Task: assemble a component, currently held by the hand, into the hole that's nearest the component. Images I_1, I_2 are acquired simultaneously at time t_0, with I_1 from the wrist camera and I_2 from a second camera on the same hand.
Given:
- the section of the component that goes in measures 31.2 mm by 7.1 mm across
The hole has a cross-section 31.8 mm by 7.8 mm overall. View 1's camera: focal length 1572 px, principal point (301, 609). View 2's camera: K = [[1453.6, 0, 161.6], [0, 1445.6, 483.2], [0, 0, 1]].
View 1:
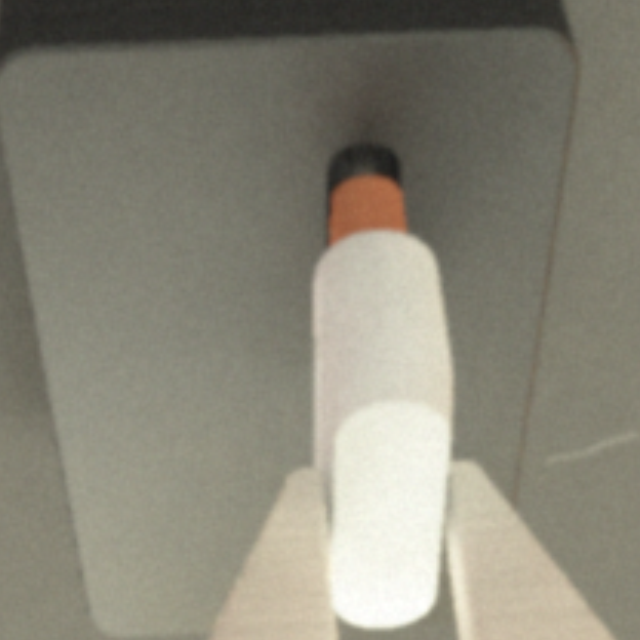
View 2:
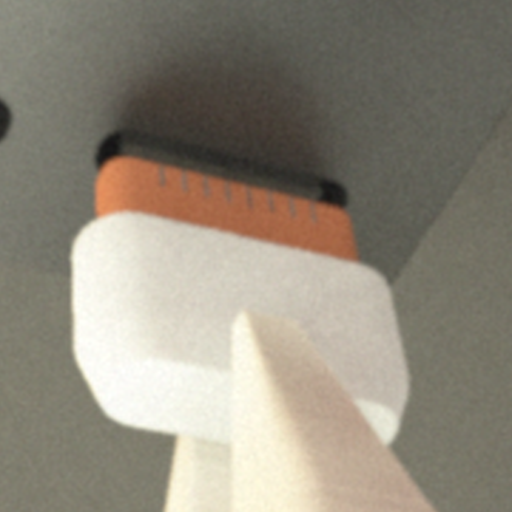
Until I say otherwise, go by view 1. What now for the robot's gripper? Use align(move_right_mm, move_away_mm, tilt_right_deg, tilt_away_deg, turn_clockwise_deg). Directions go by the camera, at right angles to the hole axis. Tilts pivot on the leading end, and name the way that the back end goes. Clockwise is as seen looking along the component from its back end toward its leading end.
align(0.1, -0.2, 0, 0, 0)
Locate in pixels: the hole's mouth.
(361, 266)
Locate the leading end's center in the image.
(363, 295)
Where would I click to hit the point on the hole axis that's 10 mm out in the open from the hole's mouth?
(368, 328)
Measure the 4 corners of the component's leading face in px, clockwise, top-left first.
(331, 177), (402, 174), (391, 398), (329, 400)
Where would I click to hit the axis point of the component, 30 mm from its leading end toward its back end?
(386, 504)
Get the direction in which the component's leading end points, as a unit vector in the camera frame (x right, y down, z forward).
[-0.05, -0.79, 0.61]
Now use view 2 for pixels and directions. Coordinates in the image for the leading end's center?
(225, 204)
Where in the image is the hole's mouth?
(223, 180)
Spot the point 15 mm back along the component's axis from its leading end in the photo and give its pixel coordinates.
(236, 294)
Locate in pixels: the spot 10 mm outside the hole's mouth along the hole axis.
(230, 237)
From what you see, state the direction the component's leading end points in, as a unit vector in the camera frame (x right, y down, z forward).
[-0.06, -0.79, 0.61]
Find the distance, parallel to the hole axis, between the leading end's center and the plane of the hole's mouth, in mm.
4.6 mm
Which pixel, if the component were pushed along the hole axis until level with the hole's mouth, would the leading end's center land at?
(222, 179)
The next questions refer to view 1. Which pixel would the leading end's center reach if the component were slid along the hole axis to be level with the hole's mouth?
(360, 267)
